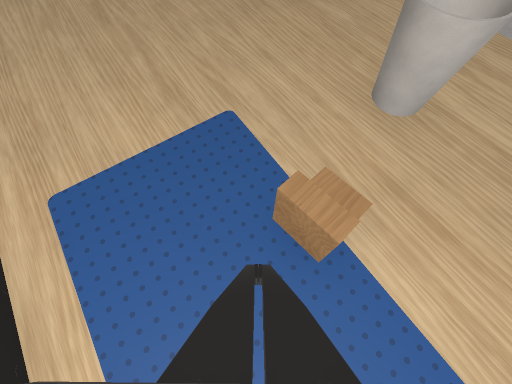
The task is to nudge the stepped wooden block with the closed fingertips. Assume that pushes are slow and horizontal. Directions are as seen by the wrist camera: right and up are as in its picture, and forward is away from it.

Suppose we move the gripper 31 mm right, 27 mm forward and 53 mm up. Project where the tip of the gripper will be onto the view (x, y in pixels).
[299, 186]

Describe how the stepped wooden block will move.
It slides, and turns clockwise by about 25° (seen from above).
